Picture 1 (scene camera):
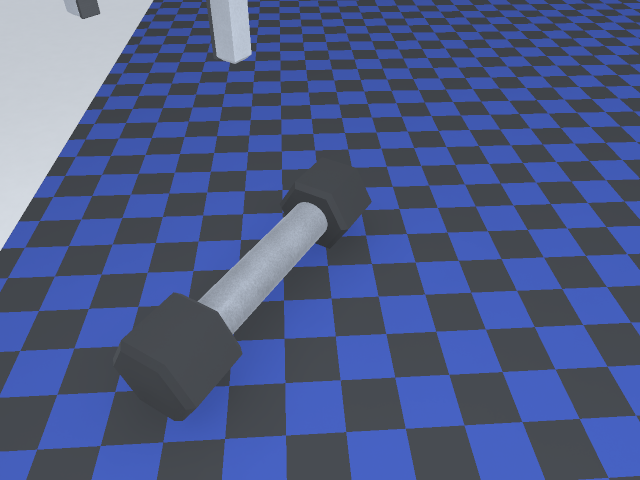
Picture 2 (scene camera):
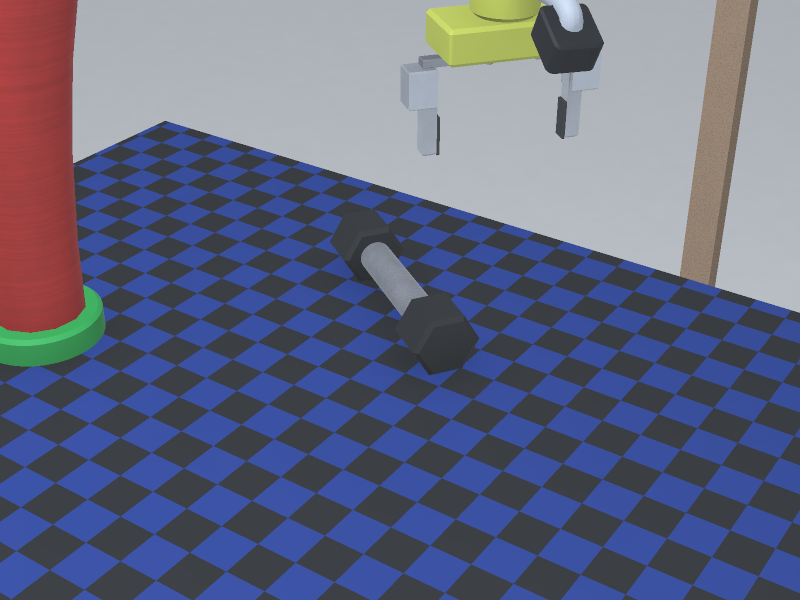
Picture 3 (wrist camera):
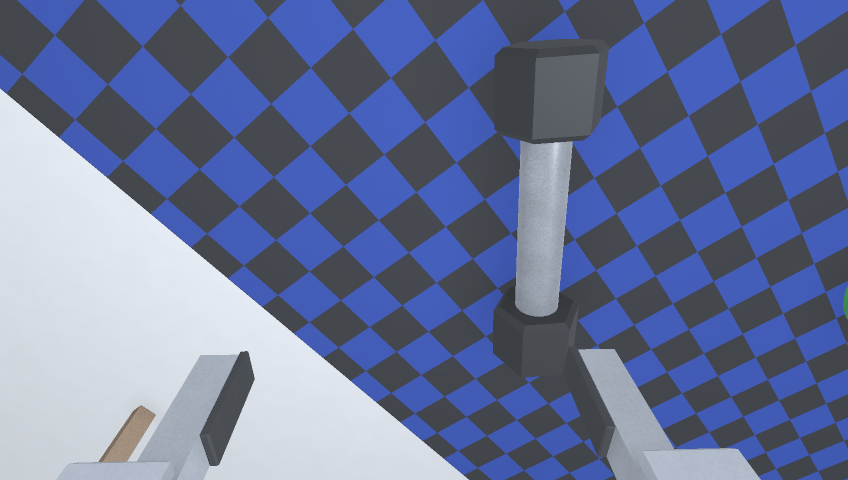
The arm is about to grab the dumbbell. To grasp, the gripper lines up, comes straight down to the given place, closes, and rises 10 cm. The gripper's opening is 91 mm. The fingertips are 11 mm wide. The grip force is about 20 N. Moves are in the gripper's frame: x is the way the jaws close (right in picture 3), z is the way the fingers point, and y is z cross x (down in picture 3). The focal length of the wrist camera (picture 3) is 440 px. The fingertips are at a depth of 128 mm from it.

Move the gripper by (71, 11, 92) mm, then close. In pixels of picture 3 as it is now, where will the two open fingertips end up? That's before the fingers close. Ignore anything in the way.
(462, 244) and (645, 242)

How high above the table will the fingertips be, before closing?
39 mm

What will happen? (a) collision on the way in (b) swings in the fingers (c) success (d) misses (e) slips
d

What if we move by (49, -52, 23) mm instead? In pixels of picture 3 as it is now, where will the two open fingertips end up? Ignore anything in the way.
(419, 164) and (734, 163)

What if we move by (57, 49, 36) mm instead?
(439, 389) and (653, 385)

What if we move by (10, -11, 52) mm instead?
(315, 245) and (552, 243)
